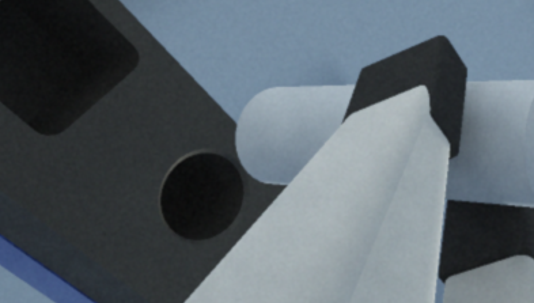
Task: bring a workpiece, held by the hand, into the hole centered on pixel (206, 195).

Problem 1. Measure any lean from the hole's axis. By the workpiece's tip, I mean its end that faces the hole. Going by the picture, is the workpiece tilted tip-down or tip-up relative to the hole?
tip-up
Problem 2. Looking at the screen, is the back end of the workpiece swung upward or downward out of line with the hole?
downward
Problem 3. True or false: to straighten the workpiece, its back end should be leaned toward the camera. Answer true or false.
true
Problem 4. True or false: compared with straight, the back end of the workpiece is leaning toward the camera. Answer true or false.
false
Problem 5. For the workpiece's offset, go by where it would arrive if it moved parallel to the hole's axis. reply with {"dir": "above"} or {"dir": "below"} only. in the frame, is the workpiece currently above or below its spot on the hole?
{"dir": "above"}
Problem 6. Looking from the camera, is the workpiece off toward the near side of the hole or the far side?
Near side
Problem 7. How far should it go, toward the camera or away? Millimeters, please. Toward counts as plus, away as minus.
-16.7 mm
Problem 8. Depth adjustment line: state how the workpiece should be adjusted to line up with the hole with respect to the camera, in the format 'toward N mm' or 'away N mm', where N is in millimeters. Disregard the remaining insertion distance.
away 16.7 mm
